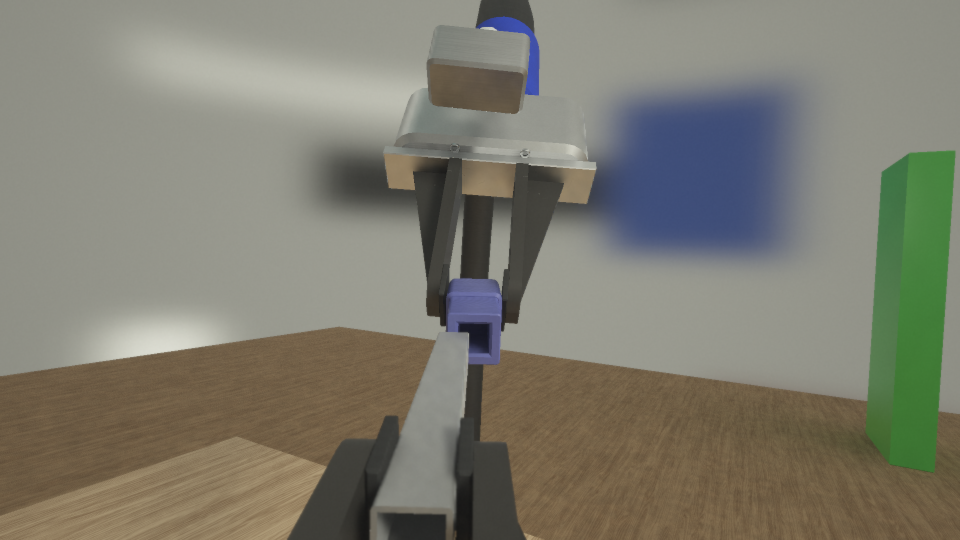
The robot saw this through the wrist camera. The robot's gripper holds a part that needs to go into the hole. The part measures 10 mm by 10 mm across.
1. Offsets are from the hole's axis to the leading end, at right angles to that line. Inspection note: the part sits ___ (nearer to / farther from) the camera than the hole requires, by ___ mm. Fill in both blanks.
Farther from, 3 mm
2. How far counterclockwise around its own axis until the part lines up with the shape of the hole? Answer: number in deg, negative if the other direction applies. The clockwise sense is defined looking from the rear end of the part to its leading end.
0
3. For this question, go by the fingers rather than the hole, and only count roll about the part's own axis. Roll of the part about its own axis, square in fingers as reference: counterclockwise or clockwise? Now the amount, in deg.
0 deg
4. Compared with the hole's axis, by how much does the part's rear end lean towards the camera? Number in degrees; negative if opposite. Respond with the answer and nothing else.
7
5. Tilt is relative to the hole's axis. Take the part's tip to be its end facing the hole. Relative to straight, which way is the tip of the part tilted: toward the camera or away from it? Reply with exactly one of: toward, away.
away
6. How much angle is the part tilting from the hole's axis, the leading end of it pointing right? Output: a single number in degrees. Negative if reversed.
1
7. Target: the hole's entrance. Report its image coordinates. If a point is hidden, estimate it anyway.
[473, 339]
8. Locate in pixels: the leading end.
[453, 347]
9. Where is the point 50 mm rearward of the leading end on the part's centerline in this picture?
[441, 401]
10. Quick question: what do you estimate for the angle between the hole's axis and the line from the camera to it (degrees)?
20 deg
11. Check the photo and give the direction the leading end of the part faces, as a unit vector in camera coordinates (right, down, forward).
[0.00, -0.08, 1.00]
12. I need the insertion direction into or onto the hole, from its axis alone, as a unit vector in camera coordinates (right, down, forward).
[-0.01, -0.20, 0.98]
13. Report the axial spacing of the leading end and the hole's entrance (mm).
1 mm
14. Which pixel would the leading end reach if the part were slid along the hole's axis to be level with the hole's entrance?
[453, 346]
